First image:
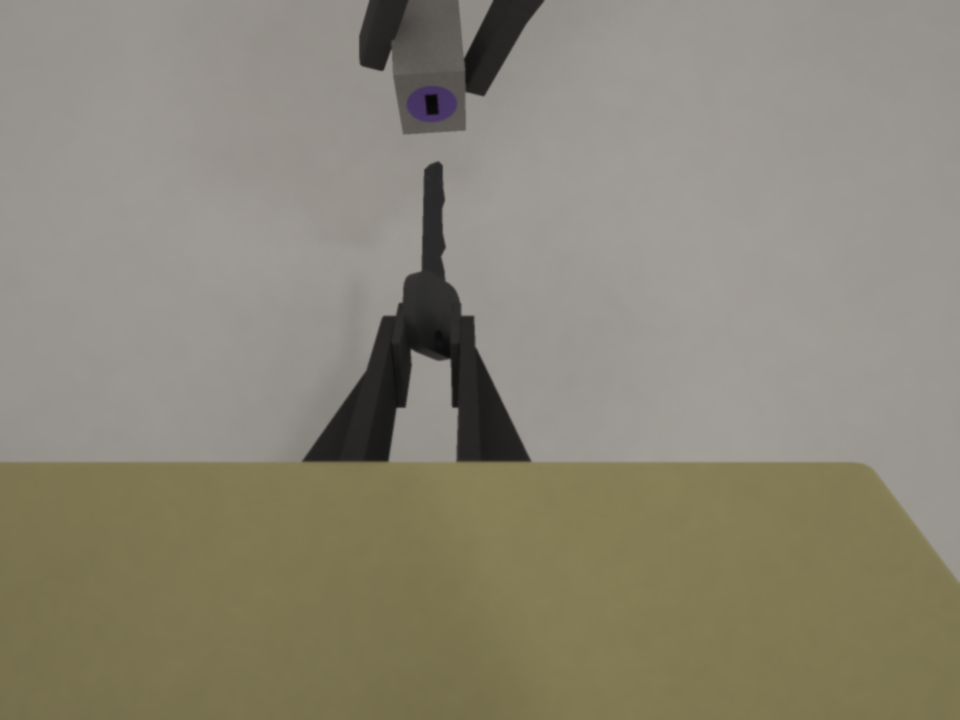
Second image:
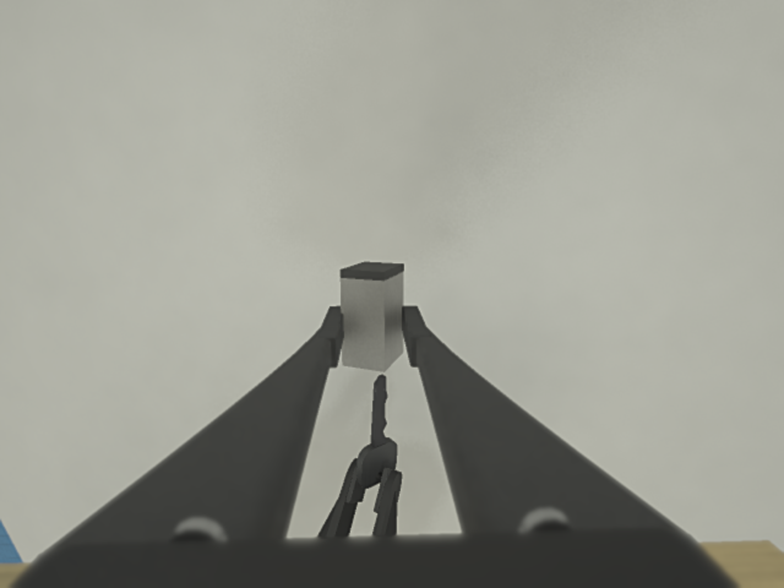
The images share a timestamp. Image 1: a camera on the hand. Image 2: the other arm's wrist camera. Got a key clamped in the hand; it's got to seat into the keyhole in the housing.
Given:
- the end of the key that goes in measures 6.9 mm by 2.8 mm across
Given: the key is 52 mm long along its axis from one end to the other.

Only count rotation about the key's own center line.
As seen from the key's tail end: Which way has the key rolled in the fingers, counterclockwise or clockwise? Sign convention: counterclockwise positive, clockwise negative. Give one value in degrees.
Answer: +31

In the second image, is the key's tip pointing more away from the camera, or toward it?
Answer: toward

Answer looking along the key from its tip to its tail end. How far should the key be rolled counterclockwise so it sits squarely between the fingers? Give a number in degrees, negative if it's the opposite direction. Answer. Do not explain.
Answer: +31
